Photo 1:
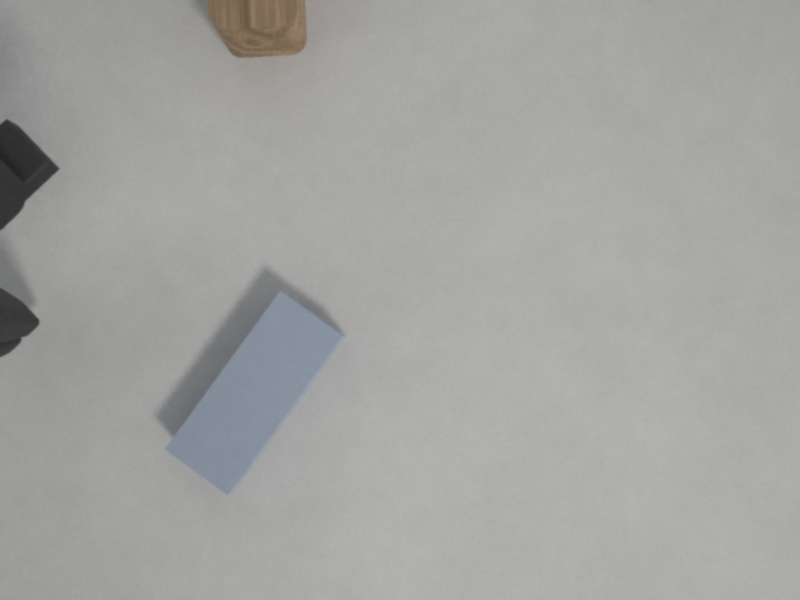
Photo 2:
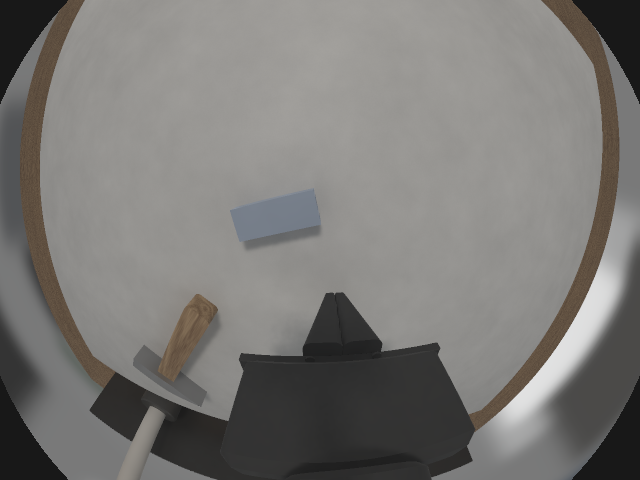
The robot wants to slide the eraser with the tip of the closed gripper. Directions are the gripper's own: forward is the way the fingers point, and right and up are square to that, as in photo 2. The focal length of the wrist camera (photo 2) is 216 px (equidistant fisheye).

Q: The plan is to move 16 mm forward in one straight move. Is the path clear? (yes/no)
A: no
